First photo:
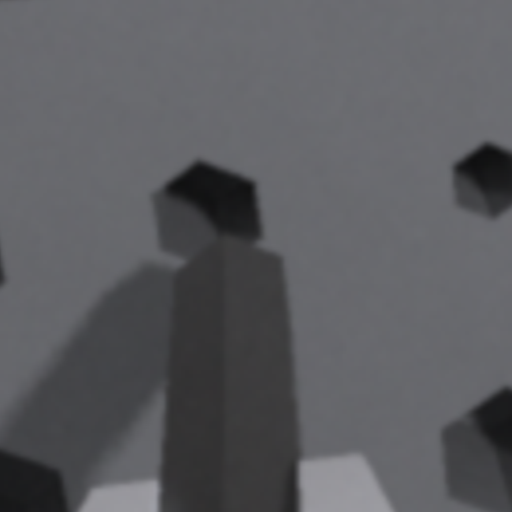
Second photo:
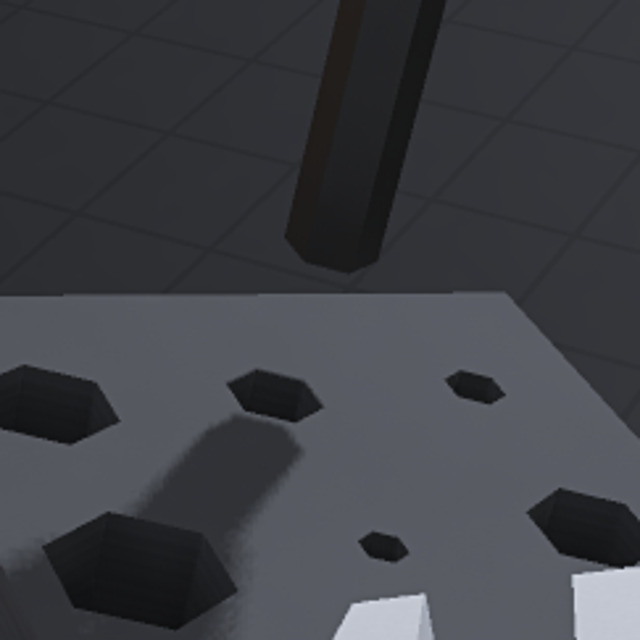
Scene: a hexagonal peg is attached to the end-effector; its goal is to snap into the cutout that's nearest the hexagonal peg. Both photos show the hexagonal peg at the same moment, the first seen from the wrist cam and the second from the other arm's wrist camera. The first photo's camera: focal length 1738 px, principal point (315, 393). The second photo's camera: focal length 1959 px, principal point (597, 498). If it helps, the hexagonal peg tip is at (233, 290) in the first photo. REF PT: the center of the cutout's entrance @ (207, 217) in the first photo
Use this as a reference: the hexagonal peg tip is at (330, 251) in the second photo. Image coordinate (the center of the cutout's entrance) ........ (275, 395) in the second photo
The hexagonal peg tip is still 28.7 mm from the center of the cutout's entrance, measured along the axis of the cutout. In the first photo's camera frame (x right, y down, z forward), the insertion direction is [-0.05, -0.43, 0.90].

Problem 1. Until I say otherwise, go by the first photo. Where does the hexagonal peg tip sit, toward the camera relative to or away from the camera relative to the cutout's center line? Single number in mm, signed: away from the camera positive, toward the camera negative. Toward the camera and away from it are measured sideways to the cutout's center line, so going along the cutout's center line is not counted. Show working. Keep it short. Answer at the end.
The first photo: tip at (233, 290), cutout at (207, 217)
The second photo: tip at (330, 251), cutout at (275, 395)
Let g be the gap along the axis, d the offset away from the first photo's camera, and s the offset to the right in the first photo
s ≈ 3.6 mm
In the first photo it looks 9.2 mm out along the axis: 0.34 g + 0.94 d - 0.02 s = 9.2
In the second photo it looks 25.6 mm out along the axis: 0.86 g - 0.47 d + 0.18 s = 25.6
Solving: g = 28.7 mm, d = -0.5 mm
So: -0.5
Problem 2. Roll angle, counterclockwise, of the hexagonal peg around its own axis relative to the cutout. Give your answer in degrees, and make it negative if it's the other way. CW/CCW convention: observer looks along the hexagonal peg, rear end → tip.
0
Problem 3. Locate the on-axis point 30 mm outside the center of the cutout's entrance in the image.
(205, 297)
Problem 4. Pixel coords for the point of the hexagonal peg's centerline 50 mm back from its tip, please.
(234, 475)
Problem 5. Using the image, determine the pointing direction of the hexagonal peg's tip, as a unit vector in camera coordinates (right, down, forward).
[-0.05, -0.43, 0.90]
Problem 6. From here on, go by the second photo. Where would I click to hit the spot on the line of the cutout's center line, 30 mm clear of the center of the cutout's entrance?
(312, 244)
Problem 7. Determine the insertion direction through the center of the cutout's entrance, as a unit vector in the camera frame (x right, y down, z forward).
[-0.29, 0.81, 0.51]
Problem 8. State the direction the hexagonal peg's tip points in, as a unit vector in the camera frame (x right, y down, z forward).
[-0.29, 0.81, 0.51]
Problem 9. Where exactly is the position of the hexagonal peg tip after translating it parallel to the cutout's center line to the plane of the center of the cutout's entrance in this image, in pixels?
(294, 394)
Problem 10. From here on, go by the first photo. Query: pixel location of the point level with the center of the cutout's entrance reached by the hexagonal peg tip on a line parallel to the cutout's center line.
(232, 215)
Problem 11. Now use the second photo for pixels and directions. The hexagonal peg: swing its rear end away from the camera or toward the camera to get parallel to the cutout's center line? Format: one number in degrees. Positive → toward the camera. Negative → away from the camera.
0
